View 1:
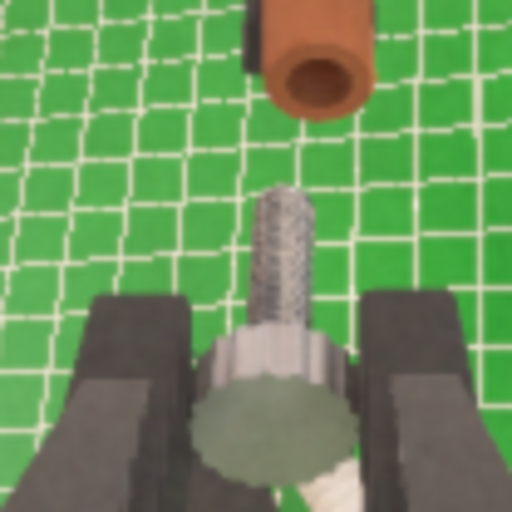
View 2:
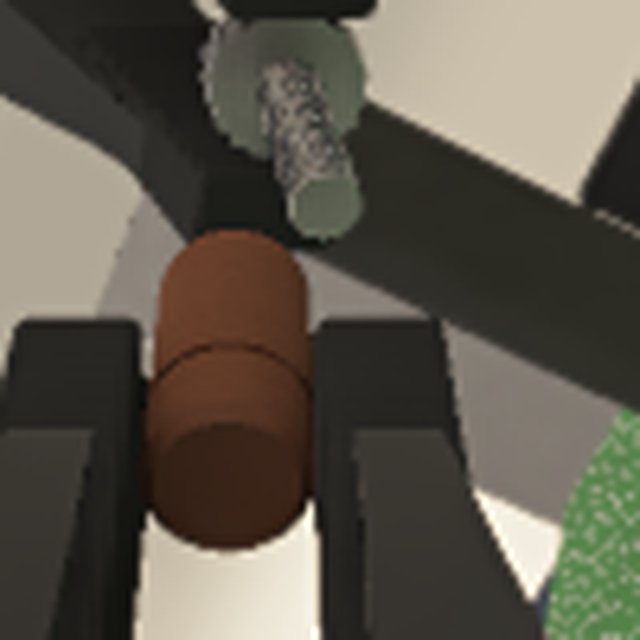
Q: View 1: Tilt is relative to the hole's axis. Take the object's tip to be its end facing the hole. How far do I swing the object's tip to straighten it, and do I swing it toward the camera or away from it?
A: 7°, toward the camera
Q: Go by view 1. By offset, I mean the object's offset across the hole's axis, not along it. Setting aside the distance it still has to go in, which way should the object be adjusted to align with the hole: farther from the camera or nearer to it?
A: Nearer
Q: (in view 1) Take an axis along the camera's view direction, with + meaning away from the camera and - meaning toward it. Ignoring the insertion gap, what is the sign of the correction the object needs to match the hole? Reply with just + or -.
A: -
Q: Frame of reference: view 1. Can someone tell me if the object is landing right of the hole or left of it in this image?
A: It's landing left of it.
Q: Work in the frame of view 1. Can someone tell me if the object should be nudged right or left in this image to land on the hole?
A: It should be nudged right.
